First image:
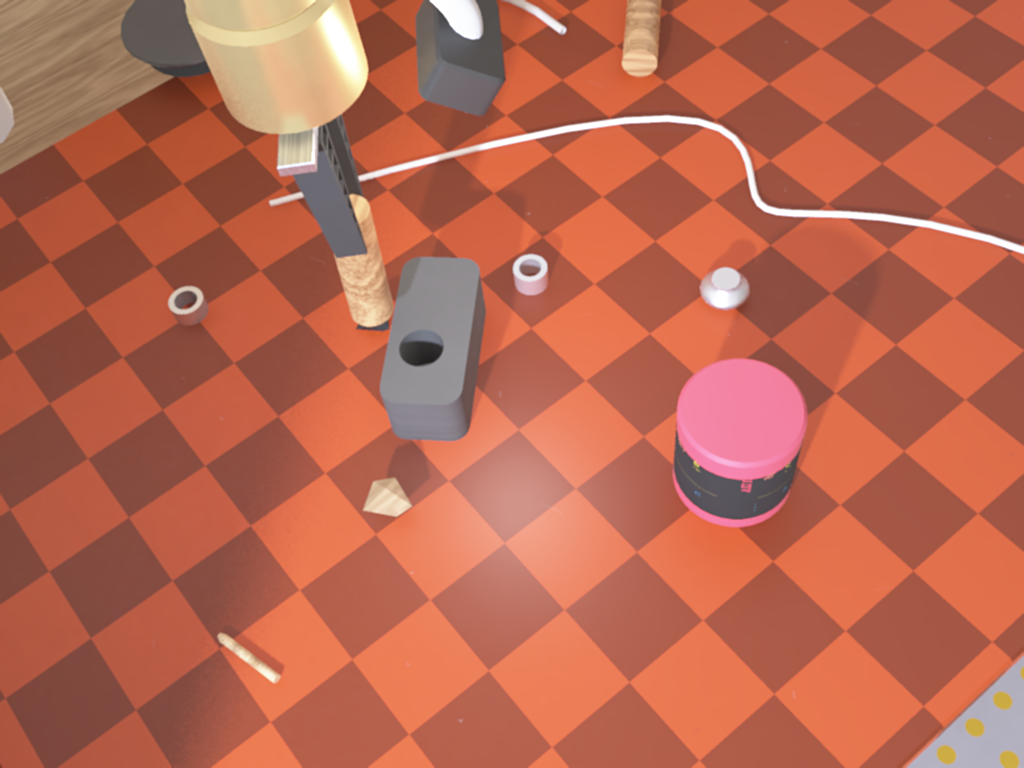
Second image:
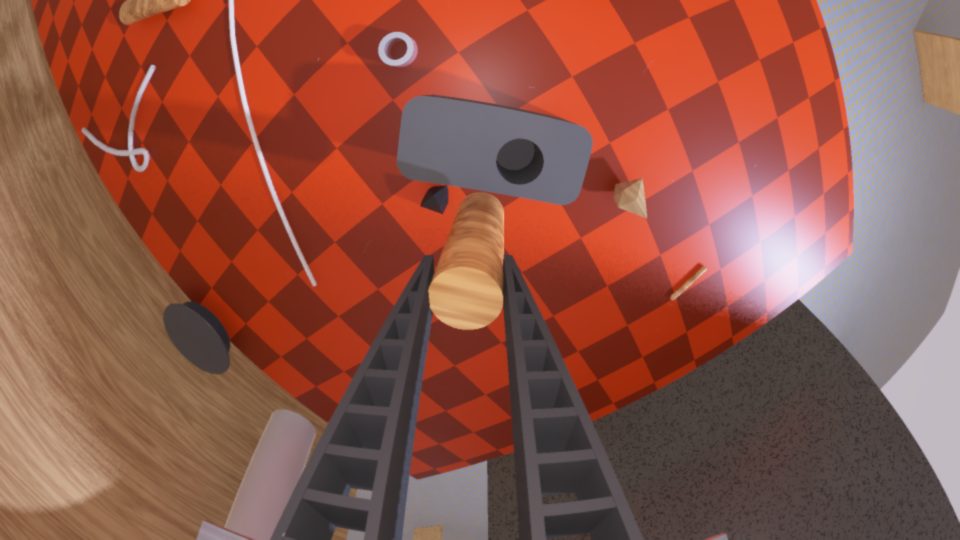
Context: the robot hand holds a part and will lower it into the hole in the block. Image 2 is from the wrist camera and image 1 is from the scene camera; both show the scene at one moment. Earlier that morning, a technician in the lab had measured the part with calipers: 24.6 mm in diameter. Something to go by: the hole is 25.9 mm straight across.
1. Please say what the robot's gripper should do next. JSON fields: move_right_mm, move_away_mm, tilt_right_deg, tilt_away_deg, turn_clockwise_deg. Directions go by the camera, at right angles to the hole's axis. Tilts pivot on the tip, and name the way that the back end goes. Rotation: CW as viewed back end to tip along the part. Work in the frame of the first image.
{"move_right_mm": 21.3, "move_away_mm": -25.8, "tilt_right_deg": -1, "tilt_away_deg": -4, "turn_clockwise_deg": 0}

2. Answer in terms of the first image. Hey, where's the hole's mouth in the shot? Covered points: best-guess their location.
(421, 347)

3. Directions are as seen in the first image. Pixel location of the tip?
(372, 309)

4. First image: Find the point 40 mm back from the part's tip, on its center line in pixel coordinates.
(359, 262)

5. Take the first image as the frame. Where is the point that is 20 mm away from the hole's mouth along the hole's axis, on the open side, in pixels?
(416, 327)

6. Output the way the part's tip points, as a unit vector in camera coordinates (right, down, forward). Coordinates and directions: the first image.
[0.07, 0.60, 0.80]

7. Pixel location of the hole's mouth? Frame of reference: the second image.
(520, 161)

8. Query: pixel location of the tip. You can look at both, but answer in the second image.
(480, 214)

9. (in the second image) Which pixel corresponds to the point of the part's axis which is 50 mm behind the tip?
(472, 258)

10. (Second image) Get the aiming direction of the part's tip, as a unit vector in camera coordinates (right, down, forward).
[0.07, -0.49, 0.87]

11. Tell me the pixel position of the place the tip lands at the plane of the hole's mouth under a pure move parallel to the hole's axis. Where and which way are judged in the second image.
(480, 206)

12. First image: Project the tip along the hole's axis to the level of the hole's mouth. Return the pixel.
(376, 322)
